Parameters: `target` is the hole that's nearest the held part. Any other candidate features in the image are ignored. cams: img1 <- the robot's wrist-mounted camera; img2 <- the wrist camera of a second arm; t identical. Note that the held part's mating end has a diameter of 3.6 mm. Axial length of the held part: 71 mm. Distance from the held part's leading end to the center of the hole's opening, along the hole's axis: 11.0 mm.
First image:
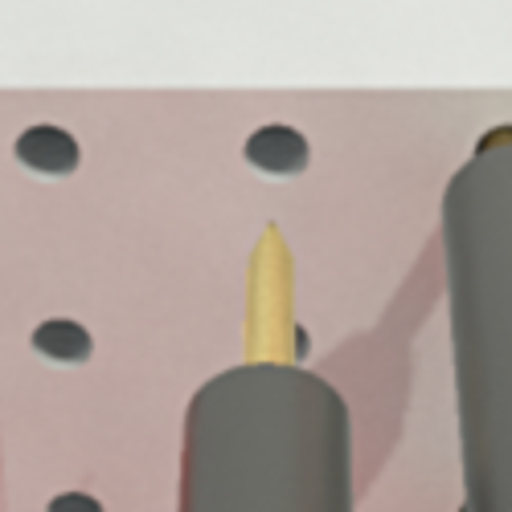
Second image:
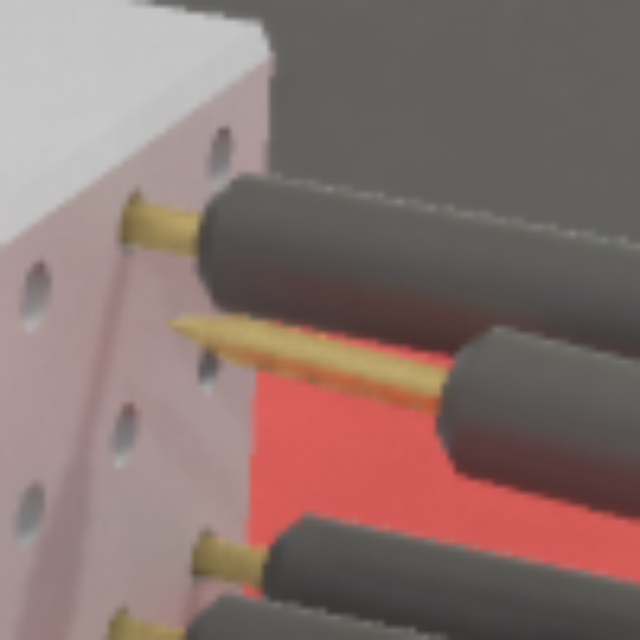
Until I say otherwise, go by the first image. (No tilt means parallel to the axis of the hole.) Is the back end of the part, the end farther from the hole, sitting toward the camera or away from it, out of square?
Away from it
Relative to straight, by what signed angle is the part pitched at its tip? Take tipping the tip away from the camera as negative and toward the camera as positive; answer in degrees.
+3°
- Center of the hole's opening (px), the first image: [276, 153]
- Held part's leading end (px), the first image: [272, 223]
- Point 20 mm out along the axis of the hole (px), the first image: [272, 286]
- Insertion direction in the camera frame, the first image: [0.00, -0.58, 0.82]
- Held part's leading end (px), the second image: [168, 322]
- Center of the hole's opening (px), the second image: [35, 295]
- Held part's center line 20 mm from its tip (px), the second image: [417, 386]
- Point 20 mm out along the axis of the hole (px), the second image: [280, 343]
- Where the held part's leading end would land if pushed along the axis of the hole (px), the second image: [34, 295]
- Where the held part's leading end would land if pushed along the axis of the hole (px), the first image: [274, 153]
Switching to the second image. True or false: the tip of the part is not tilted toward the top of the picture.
False
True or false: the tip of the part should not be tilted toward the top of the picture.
True
